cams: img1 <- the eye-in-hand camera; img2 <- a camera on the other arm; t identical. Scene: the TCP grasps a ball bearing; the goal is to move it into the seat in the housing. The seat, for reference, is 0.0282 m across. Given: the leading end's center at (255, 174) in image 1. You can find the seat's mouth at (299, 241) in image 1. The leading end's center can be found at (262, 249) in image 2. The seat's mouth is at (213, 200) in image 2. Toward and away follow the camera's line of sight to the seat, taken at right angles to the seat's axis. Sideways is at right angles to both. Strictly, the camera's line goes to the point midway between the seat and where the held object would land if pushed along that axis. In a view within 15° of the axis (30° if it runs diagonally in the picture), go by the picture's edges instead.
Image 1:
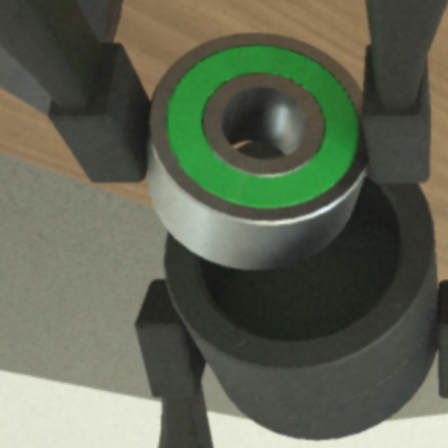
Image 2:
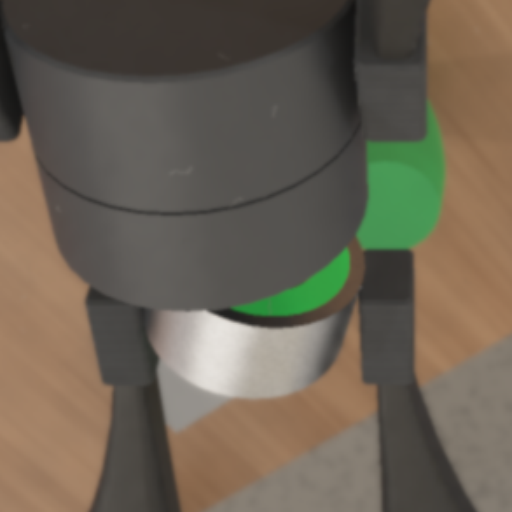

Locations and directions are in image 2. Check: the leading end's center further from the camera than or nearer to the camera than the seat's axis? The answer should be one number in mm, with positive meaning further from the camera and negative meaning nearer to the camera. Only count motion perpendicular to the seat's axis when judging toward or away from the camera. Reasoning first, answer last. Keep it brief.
Image 2: leading end at (262, 249), seat at (213, 200)
Image 1: leading end at (255, 174), seat at (299, 241)
Let g be the gap along the axis, d the offset away from image 2's camera, and s the offset to the right in image 2
s ≈ 5.3 mm
In image 2 it looks 7.3 mm out along the axis: 0.76 g - 0.64 d + 0.01 s = 7.3
In image 1 it looks 10.1 mm out along the axis: 0.47 g + 0.75 d + 0.46 s = 10.1
Solving: g = 11.9 mm, d = 2.8 mm
Answer: 2.8

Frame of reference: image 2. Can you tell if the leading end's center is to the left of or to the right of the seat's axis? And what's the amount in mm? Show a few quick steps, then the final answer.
Leading end at (262, 249), seat at (213, 200)
Gap along the axis ≈ 11.8 mm
Pushed straight in, it lands at (255, 179)
Its miss has a component of 43.5 px to the right
Scale that way ≈ 8.25 px/mm
Offset = 43.5 / 8.25 = 5.3 mm
Answer: Right, 5.3 mm

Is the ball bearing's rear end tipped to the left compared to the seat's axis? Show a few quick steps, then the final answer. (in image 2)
Leading end at (262, 249)
10 mm back along its center line: (249, 303)
If it were straight, that would be at (268, 304)
The difference has a component of 19.0 px to the left
At about 7.53 px/mm, that's 19.0 / 7.53 = 2.5 mm
Its rear end leans asin(2.5 / 10) = 14° that way, so its leading end points to the right
Answer: Yes
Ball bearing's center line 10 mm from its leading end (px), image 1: (262, 136)
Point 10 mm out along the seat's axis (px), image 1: (289, 206)
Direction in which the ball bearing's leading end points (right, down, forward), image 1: [-0.25, 0.49, 0.84]
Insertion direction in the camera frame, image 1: [0.01, 0.52, 0.85]
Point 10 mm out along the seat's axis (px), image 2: (222, 260)
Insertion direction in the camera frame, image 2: [0.01, -0.81, -0.58]
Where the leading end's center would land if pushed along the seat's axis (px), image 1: (269, 216)

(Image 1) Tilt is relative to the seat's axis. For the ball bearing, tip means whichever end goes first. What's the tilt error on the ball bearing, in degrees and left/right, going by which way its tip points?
13° left

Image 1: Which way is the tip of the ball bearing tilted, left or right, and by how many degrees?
Left, 13 degrees
